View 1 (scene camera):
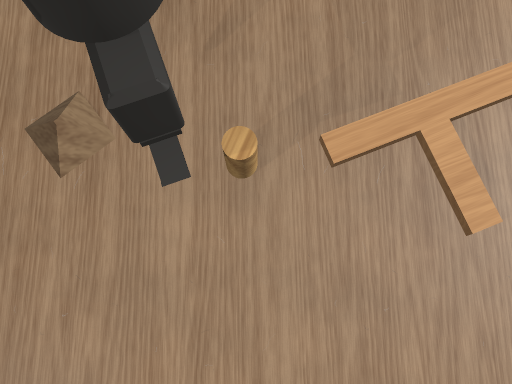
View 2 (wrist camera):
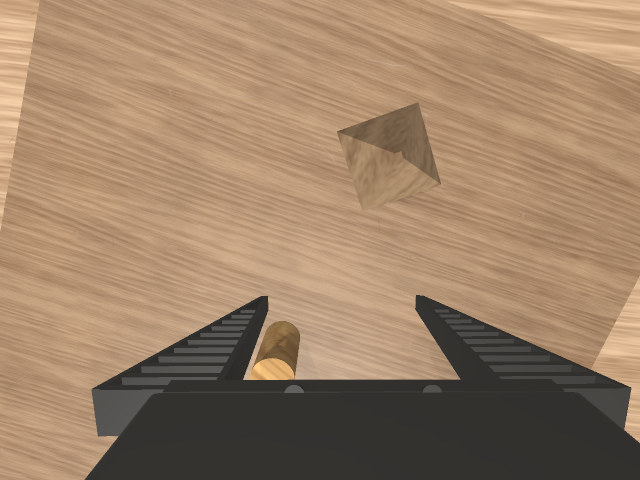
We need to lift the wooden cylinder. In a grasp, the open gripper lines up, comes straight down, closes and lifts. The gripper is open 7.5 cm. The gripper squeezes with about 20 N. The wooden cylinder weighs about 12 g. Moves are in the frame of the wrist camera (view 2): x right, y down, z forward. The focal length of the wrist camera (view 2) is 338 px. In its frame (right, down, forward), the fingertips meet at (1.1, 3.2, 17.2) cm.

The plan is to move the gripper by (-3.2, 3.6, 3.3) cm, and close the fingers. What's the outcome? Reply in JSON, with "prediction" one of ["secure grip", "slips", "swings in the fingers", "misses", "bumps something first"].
{"prediction": "secure grip"}
